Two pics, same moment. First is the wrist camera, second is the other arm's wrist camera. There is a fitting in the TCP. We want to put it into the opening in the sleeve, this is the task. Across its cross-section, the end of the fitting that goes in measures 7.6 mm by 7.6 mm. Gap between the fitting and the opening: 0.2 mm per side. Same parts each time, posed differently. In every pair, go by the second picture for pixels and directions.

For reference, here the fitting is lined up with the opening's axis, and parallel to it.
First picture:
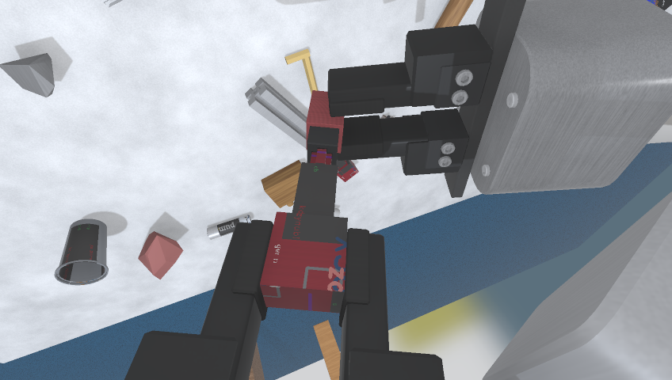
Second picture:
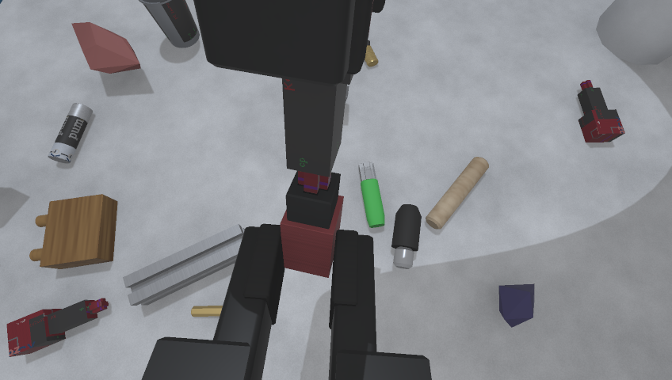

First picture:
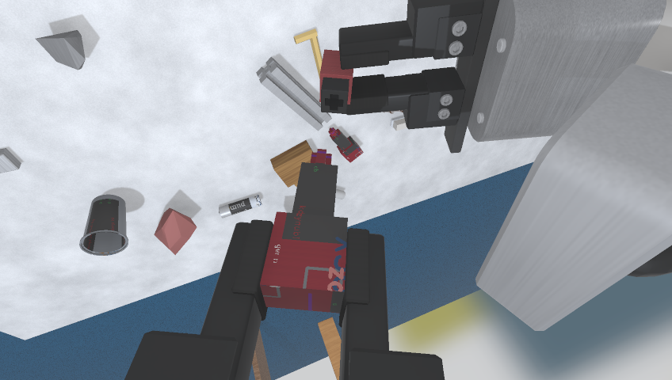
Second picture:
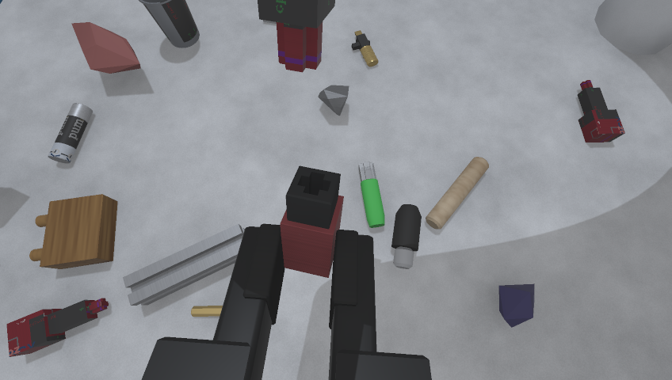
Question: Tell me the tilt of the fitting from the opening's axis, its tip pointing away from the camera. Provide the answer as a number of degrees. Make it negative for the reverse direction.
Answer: 0
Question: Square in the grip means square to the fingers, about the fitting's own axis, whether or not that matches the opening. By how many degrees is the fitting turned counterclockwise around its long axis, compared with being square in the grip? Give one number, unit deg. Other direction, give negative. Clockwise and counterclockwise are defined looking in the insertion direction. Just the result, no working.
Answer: 0
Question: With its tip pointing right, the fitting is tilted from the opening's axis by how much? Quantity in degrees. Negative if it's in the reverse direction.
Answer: 0
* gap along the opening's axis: 30 mm

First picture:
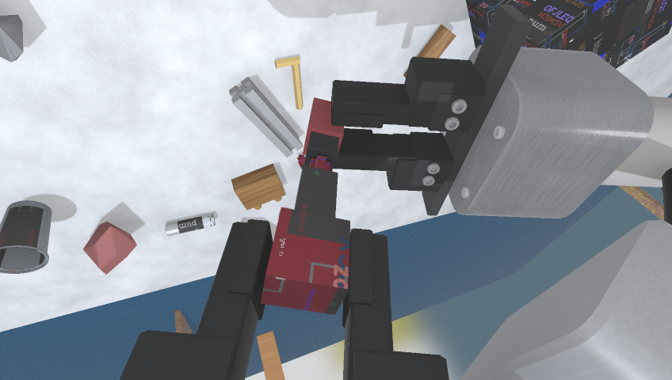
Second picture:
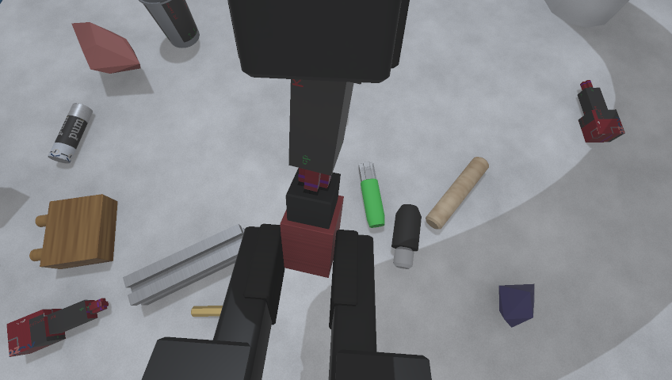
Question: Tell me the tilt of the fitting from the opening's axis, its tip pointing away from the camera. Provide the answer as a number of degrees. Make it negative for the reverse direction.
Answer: 1
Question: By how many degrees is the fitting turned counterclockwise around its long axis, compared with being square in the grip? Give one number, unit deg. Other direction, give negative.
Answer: -10
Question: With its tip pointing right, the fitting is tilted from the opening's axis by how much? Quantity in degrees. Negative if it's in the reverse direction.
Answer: -3
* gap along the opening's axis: 1 mm

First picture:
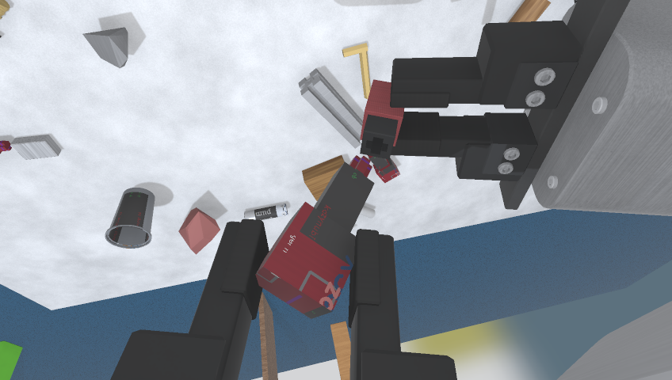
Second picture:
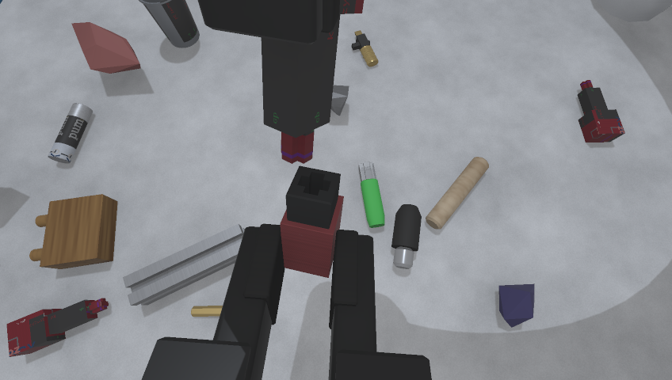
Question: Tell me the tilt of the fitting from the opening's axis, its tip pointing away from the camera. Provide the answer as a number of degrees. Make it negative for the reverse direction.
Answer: -11
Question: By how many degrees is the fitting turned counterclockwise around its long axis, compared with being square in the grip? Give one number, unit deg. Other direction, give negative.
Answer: -23
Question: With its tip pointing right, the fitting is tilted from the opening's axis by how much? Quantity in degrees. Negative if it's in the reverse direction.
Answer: -3
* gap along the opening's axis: 4 mm

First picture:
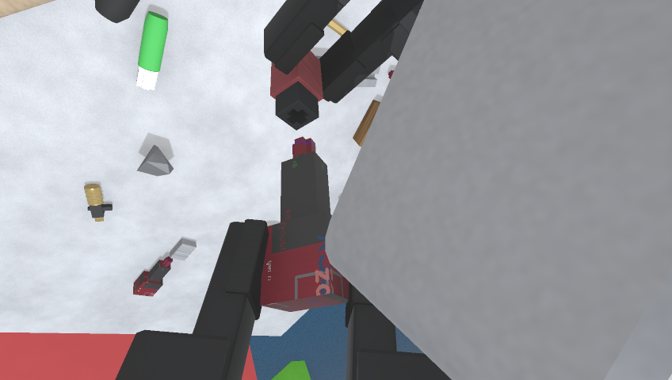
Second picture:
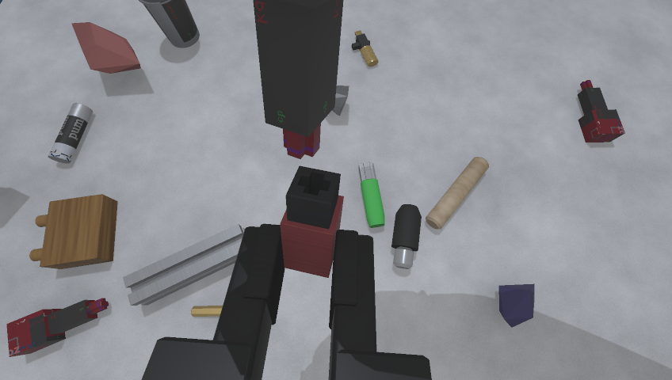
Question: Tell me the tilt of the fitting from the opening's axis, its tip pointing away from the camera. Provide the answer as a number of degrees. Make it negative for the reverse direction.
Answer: 0
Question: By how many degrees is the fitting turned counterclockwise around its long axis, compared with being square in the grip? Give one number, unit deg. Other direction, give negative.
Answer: 27
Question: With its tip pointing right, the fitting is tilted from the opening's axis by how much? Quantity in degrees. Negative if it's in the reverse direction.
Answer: 0
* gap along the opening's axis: 10 mm
